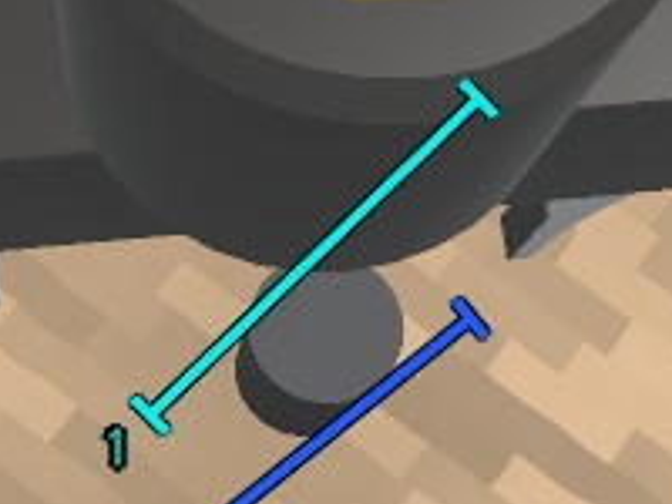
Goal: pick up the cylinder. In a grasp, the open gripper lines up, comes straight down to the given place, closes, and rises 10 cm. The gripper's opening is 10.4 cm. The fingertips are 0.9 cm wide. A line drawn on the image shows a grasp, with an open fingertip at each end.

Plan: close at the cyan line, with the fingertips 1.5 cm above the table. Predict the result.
A finger catches its edge, and pushes it aside.
